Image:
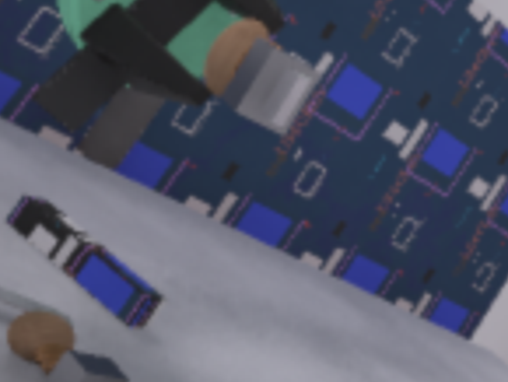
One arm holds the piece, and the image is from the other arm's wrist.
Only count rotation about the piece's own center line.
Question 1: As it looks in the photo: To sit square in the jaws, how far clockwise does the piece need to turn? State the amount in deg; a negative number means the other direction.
16
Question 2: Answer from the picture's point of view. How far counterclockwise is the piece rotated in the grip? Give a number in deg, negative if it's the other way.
16
